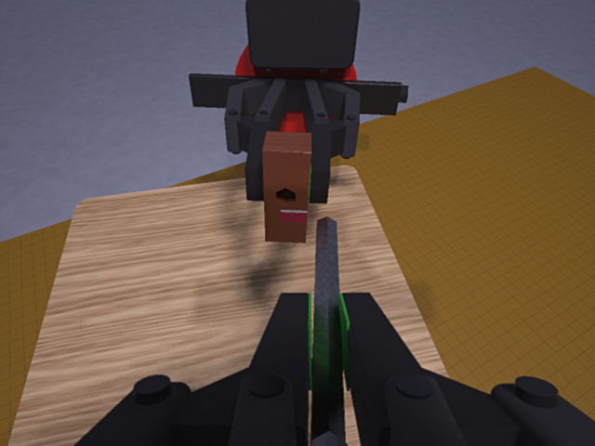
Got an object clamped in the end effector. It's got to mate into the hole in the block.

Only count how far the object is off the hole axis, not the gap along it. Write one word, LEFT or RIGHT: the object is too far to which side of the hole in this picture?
RIGHT

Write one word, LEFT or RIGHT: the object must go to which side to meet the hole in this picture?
LEFT

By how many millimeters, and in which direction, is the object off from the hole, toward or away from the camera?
2 mm away from the camera

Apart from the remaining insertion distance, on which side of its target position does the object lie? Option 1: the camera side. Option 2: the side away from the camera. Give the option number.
2

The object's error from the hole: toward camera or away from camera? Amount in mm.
Away from camera, 2 mm.

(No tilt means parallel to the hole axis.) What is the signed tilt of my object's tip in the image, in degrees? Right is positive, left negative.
2.1°

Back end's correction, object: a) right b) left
a

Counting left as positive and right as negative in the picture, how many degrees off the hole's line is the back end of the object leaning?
2.1°
